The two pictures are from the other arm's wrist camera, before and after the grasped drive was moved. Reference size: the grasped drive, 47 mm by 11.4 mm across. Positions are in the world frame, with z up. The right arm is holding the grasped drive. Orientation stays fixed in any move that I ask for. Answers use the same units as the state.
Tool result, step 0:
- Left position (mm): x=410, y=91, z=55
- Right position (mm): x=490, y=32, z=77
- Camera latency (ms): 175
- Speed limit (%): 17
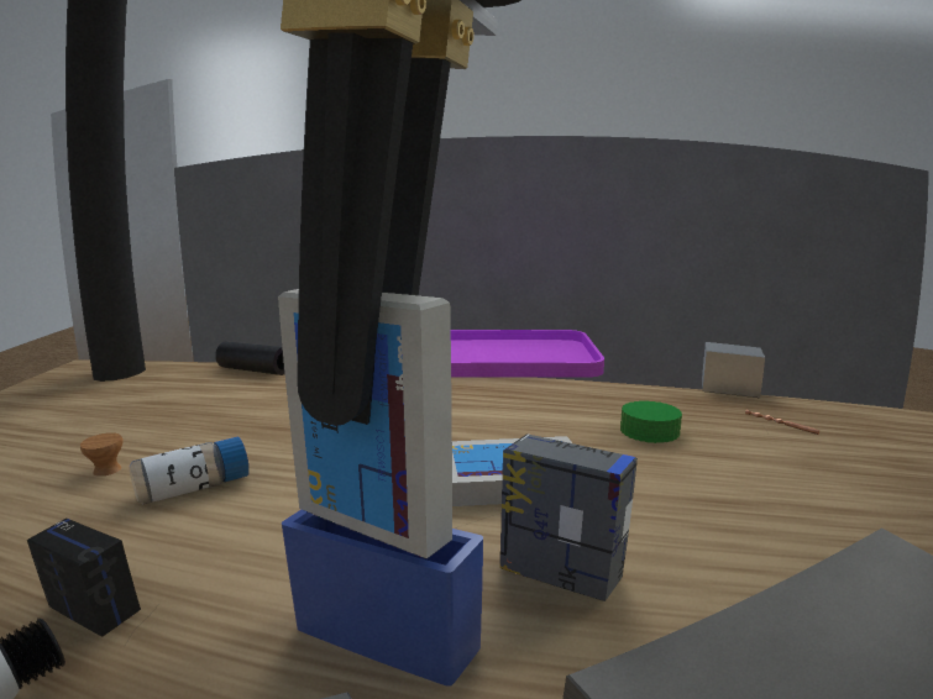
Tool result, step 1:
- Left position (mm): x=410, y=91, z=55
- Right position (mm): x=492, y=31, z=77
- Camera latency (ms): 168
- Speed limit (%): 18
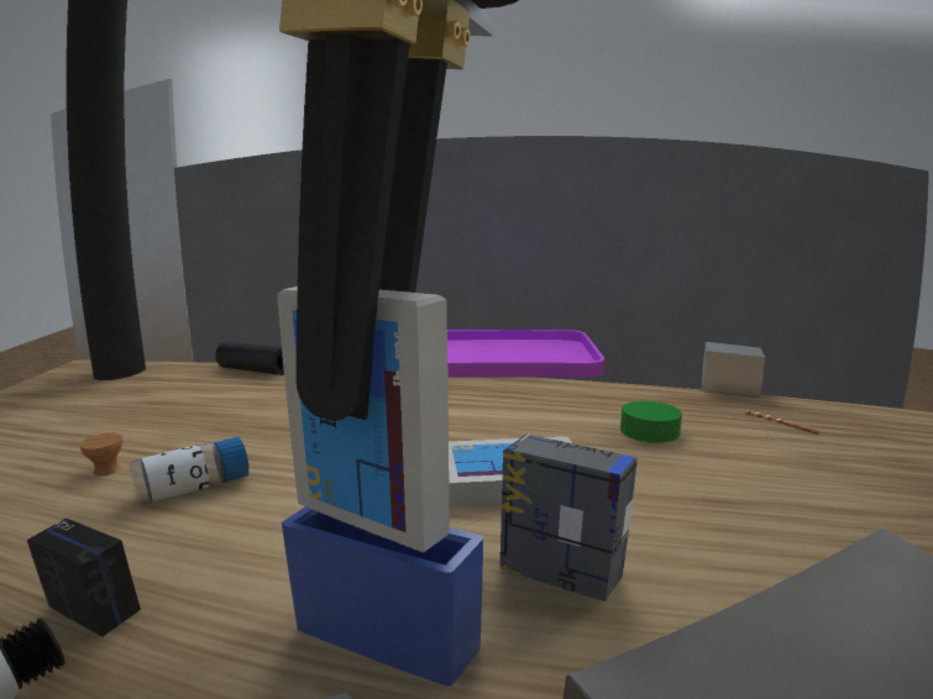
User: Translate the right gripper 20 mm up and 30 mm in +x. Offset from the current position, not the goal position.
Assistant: x=30, y=0, z=20
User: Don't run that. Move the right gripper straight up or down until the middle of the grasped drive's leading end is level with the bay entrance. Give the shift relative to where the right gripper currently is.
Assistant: x=0, y=0, z=-2
